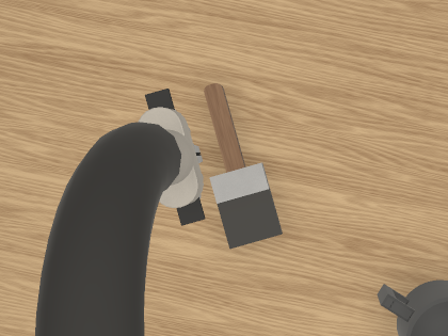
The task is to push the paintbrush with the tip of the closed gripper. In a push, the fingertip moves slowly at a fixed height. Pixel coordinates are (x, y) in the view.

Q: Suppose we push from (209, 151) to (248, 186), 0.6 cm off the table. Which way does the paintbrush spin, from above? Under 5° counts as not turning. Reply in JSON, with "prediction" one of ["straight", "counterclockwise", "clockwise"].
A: {"prediction": "straight"}
